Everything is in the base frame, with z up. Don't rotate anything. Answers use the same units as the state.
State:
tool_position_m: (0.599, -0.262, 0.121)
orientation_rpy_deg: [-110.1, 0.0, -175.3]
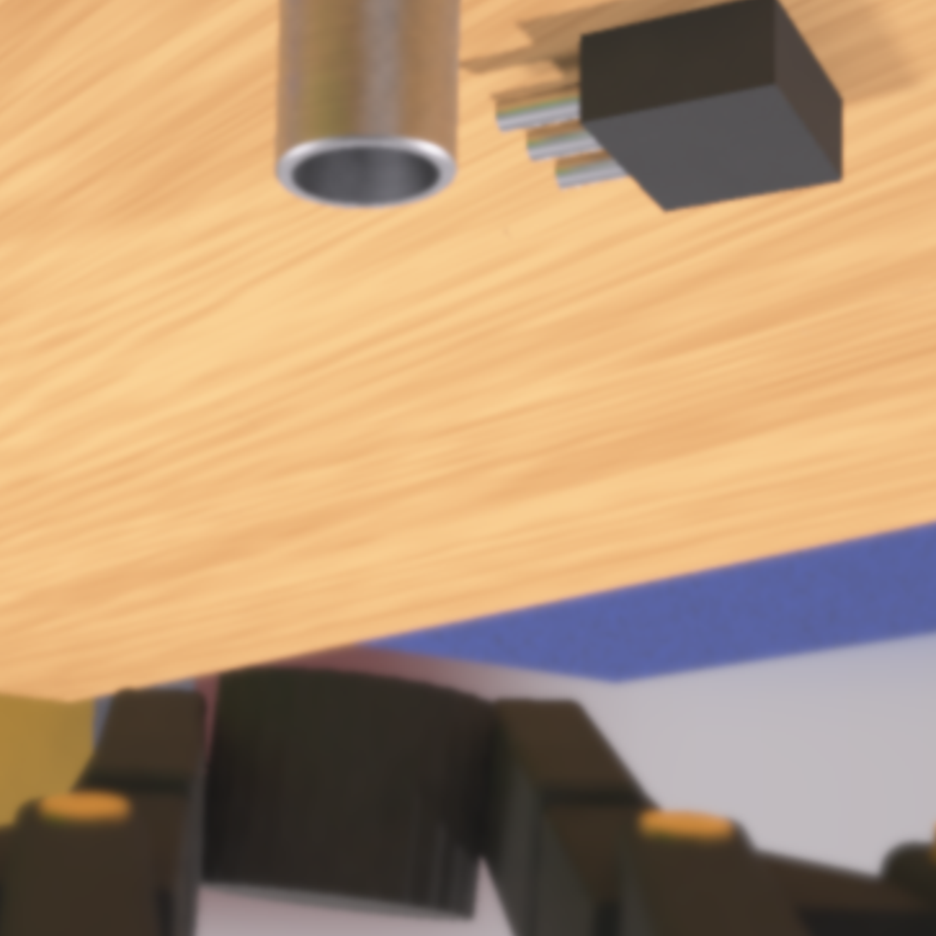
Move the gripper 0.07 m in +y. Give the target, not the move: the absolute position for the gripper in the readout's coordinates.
(0.599, -0.192, 0.121)
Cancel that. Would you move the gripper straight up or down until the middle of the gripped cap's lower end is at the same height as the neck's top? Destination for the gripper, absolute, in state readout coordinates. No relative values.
(0.599, -0.262, 0.080)
